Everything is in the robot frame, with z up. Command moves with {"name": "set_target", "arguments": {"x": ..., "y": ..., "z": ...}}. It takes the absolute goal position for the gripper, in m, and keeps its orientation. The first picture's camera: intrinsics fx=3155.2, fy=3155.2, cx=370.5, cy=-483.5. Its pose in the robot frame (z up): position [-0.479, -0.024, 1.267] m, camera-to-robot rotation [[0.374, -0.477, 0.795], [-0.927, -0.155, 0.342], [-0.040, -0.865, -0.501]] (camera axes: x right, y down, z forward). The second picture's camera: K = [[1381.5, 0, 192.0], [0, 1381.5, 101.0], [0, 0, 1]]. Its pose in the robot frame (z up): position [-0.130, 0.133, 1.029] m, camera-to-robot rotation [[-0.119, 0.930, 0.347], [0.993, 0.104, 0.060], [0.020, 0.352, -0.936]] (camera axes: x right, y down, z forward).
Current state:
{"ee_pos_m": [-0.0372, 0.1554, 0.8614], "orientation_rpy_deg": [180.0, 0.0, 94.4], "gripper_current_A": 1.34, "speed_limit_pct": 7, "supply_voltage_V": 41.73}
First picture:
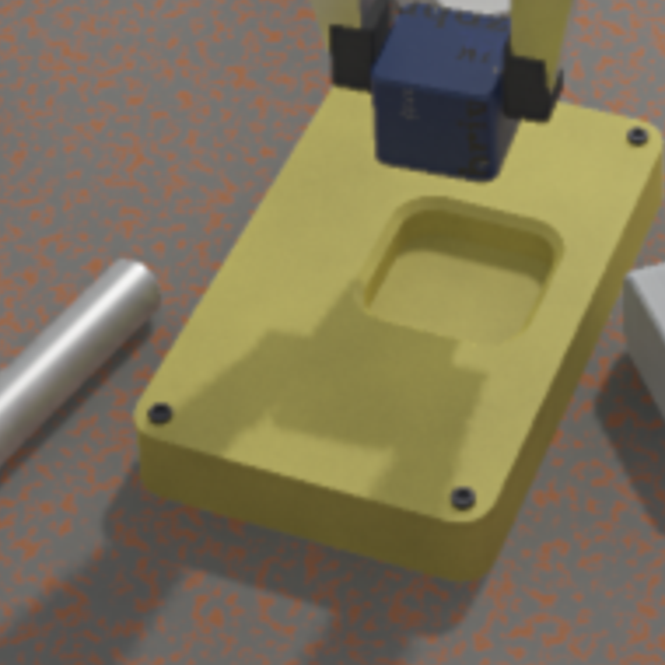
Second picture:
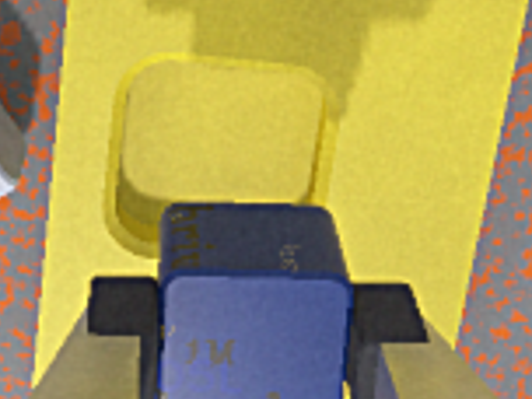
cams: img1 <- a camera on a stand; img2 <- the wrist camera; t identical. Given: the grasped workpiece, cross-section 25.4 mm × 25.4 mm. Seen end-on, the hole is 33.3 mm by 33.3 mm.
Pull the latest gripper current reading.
1.34 A

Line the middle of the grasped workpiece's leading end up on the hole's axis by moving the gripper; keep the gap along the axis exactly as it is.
{"name": "set_target", "arguments": {"x": -0.0426, "y": 0.1523, "z": 0.8614}}
